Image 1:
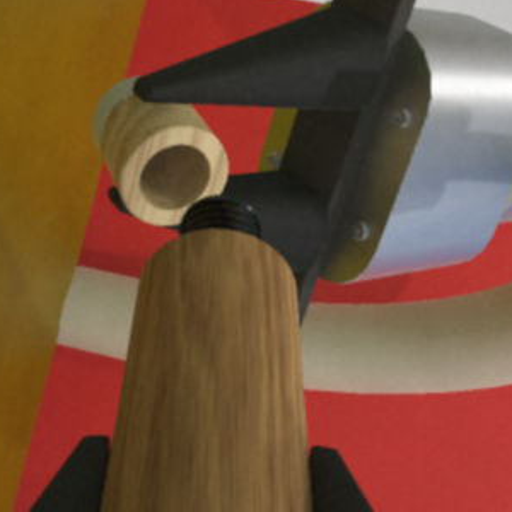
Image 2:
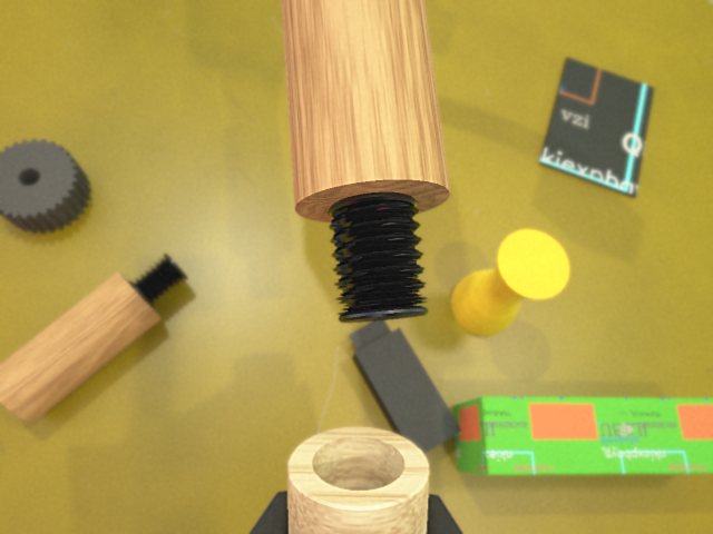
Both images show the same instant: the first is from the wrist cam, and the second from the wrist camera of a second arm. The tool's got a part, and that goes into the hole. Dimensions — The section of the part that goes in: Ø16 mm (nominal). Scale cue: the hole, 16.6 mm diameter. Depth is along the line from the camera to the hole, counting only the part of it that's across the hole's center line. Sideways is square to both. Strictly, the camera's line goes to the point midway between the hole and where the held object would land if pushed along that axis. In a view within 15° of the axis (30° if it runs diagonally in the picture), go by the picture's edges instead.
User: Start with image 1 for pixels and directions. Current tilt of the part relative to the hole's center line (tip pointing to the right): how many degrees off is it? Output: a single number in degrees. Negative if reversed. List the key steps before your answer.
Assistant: Tip at (220,227)
50 mm back along its center line: (210,438)
If it were straight, that would be at (343,418)
The difference has a component of 123.1 px to the left
At about 7.35 px/mm, that's 123.1 / 7.35 = 16.7 mm
Its rear end leans asin(16.7 / 50) = 20° that way, so its tip points to the right
So: 20

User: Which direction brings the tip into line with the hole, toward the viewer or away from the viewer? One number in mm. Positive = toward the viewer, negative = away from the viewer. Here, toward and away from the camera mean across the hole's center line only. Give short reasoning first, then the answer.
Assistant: Image 1: tip at (220,227), hole at (175,177)
Image 2: tip at (383,318), hole at (358,461)
Let g be the gap along the axis, d the offset away from image 1's camera, and s the offset to the right in image 1
s ≈ 2.4 mm
In image 1 it looks 12.6 mm out along the axis: 0.56 g + 0.83 d - 0.01 s = 12.6
In image 2 it looks 22.7 mm out along the axis: 0.84 g - 0.36 d - 0.4 s = 22.7
Solving: g = 26.9 mm, d = -2.9 mm
So: -2.9
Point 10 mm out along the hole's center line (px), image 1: (189,200)
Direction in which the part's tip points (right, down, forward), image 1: [0.03, -0.43, 0.90]
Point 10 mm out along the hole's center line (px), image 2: (359,410)
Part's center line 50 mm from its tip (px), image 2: (356,45)
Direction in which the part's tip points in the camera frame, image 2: [0.09, 0.98, -0.15]
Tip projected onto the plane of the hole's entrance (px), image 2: (379,461)
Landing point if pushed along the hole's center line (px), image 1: (178,162)
